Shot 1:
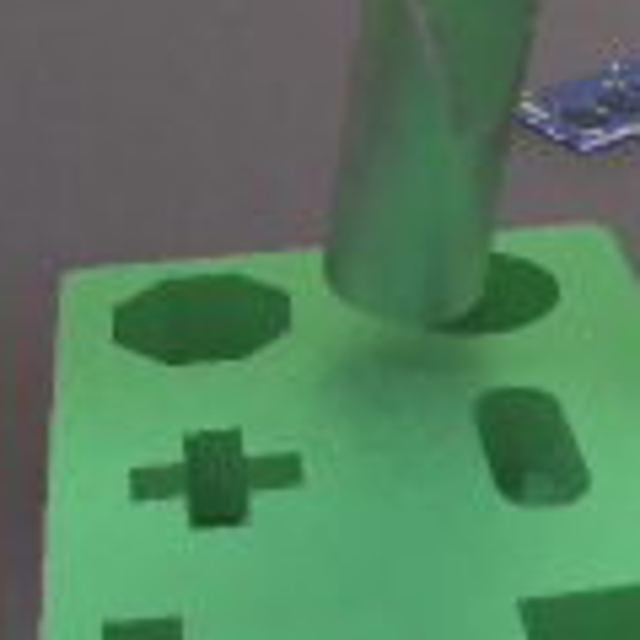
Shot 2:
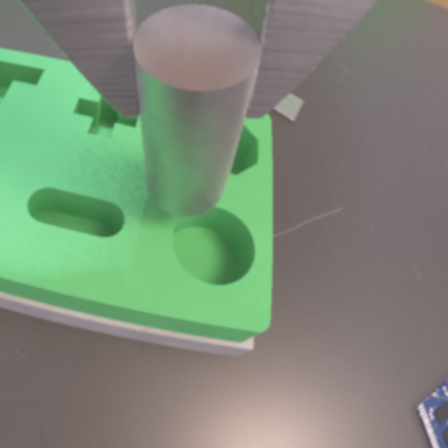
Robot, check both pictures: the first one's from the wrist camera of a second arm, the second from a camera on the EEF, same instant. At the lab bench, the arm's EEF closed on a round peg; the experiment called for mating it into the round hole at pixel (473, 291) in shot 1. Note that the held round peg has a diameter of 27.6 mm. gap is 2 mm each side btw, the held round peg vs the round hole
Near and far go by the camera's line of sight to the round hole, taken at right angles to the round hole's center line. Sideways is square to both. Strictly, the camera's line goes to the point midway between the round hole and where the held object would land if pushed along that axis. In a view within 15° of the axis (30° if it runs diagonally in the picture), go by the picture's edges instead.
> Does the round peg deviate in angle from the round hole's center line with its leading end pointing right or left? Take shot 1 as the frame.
left
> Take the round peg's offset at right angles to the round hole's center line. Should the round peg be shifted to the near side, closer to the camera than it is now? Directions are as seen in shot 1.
No
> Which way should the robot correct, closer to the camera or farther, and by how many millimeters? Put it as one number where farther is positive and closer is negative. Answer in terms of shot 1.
+18 mm
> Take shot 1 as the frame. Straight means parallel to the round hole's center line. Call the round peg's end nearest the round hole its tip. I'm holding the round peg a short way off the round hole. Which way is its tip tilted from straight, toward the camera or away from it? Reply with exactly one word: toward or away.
away
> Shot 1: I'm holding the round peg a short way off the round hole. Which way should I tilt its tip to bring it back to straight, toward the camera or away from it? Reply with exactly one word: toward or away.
toward
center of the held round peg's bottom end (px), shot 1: (403, 272)
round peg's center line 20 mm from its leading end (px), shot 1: (419, 176)
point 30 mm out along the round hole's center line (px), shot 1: (470, 140)
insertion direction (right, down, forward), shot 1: [0.01, 0.93, 0.38]
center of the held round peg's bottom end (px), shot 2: (186, 179)
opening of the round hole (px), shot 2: (215, 244)
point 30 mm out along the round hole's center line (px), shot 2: (246, 202)
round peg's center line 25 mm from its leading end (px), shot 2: (189, 139)
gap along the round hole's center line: 14 mm
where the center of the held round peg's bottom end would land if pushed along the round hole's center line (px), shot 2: (176, 200)
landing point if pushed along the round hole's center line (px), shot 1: (406, 344)
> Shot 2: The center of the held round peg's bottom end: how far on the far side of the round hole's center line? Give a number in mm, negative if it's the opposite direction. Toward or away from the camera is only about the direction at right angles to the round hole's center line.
8
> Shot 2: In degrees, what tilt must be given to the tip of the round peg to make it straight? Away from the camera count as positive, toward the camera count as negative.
-12°
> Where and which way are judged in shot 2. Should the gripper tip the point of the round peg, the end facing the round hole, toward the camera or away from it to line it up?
Toward the camera
